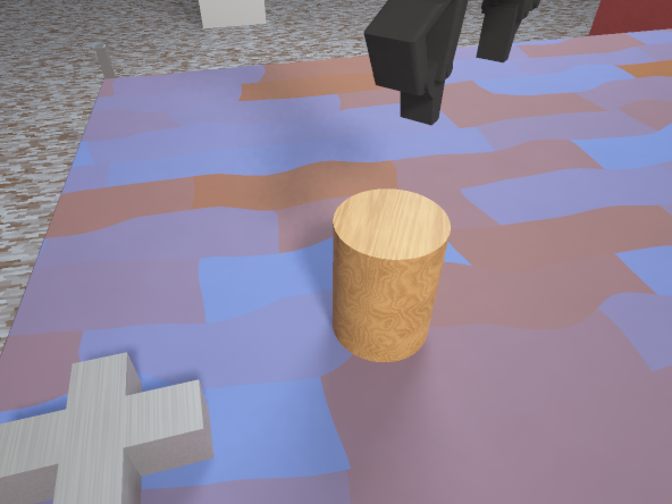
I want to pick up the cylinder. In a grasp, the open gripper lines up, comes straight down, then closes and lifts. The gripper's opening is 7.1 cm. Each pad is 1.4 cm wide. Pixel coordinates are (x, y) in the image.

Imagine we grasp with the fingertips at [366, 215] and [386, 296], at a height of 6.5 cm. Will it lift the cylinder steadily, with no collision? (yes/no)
yes
